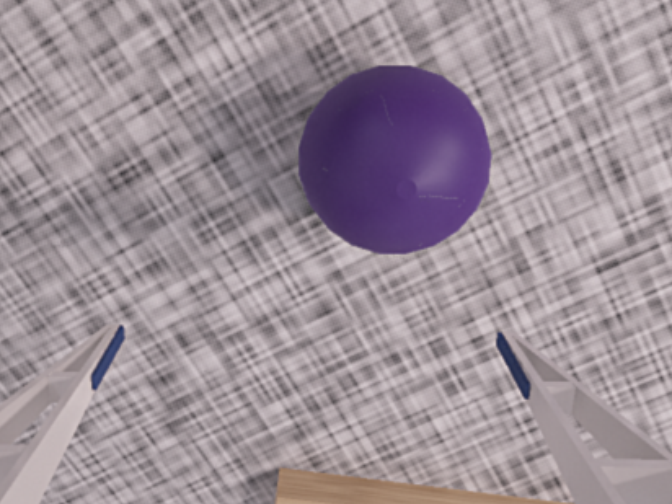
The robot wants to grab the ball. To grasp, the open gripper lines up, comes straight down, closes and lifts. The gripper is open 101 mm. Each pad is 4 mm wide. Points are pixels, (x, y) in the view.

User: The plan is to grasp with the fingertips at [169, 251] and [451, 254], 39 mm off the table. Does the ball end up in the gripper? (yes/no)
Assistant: no
